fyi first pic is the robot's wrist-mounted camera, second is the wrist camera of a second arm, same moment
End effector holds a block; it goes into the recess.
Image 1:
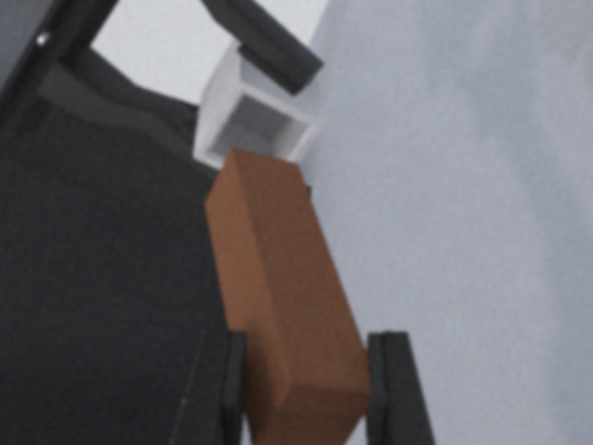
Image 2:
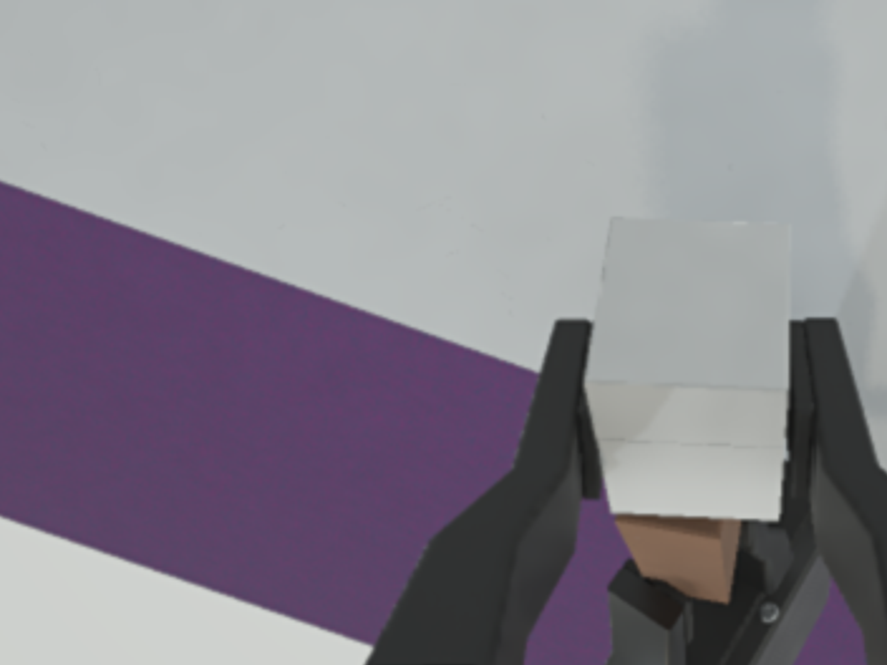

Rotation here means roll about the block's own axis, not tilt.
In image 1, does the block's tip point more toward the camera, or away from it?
away
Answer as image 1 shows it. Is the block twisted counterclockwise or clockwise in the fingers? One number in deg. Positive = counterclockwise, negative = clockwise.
-23
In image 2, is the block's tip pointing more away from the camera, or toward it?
toward
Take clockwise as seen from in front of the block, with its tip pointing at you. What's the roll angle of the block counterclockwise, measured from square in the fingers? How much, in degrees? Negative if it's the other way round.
+23
